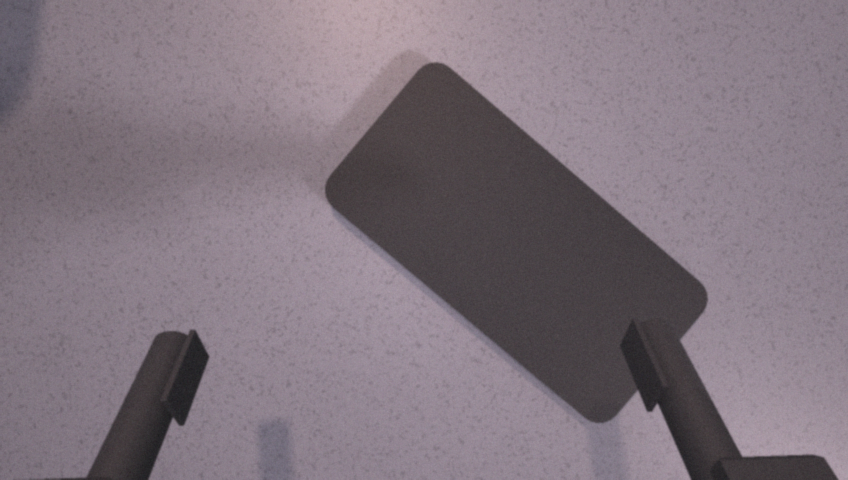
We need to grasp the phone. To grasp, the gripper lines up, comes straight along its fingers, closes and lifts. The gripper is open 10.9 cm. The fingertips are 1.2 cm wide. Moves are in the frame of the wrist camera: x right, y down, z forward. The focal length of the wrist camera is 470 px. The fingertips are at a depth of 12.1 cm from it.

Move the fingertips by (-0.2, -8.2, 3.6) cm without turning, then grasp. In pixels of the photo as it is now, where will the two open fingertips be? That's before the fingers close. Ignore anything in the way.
(250, 73) and (574, 68)

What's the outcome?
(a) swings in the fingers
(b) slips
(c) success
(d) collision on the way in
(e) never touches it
e

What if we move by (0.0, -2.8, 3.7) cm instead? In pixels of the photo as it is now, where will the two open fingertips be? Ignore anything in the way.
(255, 235) and (578, 228)

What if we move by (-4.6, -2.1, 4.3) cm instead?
(128, 256) and (440, 249)

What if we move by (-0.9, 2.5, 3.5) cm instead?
(224, 396) and (552, 386)

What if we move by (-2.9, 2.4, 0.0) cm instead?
(88, 436) and (512, 424)
